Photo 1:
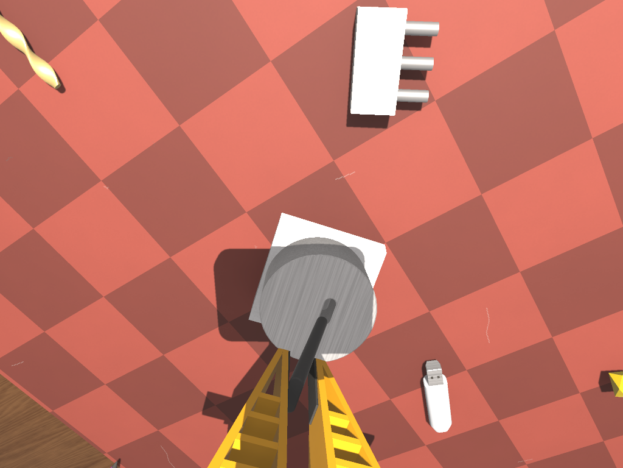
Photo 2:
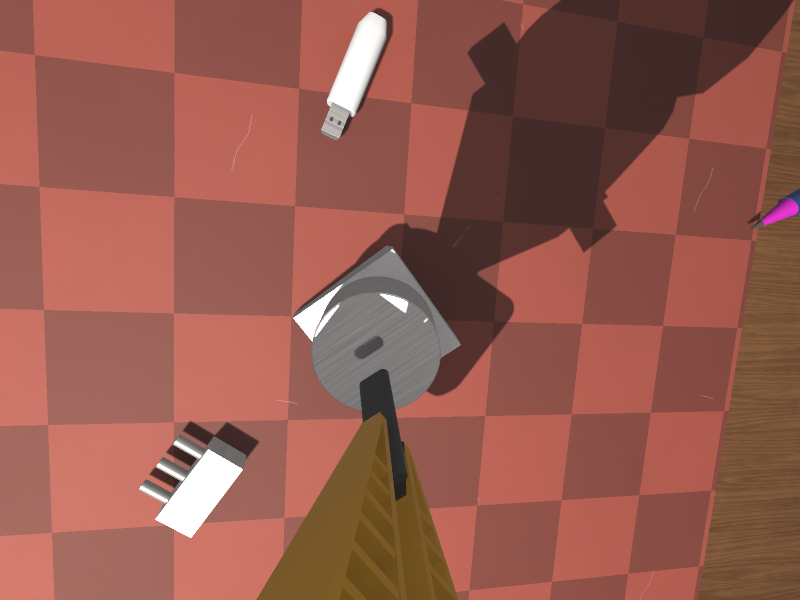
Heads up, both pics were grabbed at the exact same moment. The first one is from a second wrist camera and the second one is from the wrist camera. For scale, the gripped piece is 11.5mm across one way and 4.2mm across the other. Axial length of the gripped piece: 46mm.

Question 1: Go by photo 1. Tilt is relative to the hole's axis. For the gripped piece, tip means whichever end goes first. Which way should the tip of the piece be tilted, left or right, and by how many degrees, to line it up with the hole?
Left, 11 degrees

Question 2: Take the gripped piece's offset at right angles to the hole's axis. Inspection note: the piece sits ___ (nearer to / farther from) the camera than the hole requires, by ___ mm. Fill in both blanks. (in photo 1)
Nearer to, 2.0 mm

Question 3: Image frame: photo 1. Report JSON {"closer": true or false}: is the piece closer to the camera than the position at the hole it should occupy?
{"closer": true}

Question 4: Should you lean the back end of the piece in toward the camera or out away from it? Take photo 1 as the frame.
away

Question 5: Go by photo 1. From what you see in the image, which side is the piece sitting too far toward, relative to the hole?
The left
